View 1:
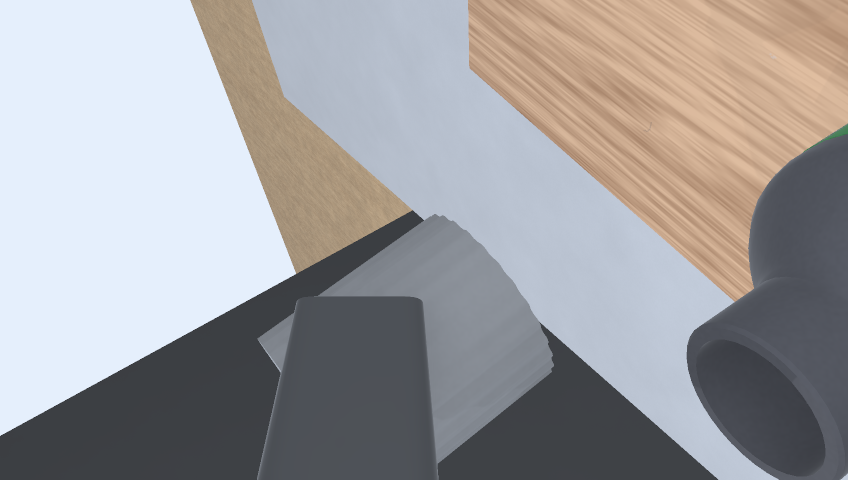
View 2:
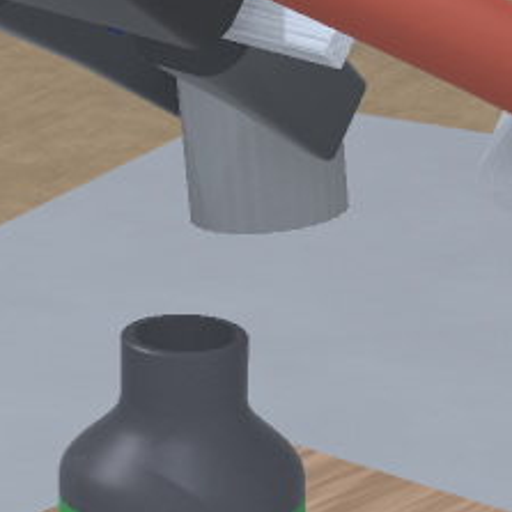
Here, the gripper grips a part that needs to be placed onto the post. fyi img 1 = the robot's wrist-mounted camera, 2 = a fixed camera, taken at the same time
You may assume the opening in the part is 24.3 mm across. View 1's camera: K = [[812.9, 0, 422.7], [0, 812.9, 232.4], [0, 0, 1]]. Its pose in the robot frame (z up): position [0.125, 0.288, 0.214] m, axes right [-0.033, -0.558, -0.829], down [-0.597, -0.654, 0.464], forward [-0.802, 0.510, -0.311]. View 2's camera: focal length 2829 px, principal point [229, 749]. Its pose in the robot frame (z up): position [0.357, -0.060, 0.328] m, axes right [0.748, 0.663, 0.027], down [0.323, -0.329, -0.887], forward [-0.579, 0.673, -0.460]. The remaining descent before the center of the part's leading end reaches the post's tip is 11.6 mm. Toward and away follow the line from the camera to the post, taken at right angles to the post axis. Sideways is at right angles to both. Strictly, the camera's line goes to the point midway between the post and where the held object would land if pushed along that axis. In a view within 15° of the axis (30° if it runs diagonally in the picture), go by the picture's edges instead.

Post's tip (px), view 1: [756, 407]
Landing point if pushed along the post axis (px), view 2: [267, 271]
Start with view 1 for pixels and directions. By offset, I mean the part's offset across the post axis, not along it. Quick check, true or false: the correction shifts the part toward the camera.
True
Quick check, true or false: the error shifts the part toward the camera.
False
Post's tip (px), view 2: [184, 334]
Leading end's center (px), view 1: [487, 295]
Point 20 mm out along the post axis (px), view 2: [187, 226]
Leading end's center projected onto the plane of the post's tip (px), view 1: [546, 259]
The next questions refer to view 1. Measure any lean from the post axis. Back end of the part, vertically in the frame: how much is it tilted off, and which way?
5°, down
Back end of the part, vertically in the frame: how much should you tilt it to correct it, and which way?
5°, up
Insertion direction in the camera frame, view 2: [-0.03, 0.89, 0.46]
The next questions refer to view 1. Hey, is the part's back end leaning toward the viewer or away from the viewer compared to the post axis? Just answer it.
Away
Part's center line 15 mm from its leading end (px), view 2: [262, 134]
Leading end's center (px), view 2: [269, 212]
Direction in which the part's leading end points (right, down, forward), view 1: [0.79, -0.56, 0.24]
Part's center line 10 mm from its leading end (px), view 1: [436, 333]
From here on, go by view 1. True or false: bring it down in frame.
True
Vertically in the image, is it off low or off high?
High
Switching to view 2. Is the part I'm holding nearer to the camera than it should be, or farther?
It's farther than it should be.
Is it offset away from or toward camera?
Away
